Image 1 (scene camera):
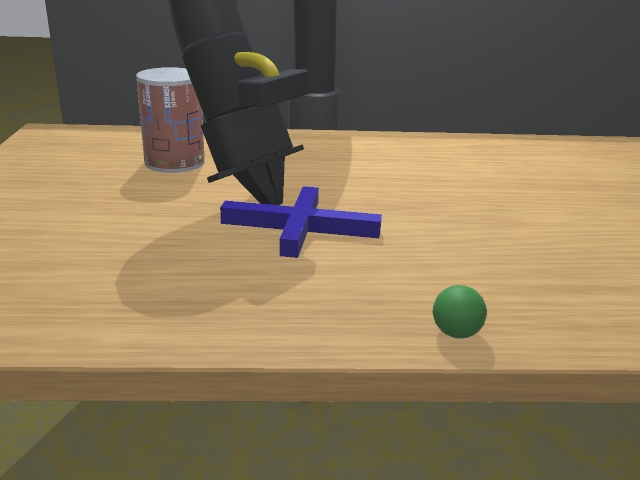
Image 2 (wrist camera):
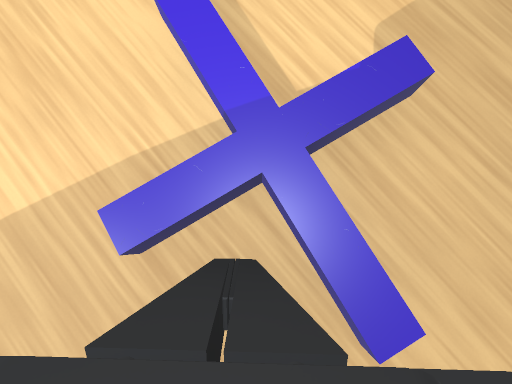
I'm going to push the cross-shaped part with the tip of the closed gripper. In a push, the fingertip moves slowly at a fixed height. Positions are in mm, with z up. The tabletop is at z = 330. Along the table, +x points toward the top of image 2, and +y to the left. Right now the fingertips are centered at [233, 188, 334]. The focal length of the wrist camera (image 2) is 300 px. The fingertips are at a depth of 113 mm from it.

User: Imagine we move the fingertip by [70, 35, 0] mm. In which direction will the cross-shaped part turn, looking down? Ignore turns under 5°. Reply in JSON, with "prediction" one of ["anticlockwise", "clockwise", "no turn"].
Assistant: {"prediction": "clockwise"}

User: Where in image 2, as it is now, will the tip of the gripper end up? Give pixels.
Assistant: [155, 99]

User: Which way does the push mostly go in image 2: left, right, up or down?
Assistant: up

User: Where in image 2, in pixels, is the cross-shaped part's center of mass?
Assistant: [270, 147]

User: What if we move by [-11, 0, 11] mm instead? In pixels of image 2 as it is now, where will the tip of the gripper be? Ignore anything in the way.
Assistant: [232, 310]

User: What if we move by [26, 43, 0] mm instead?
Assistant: [128, 205]
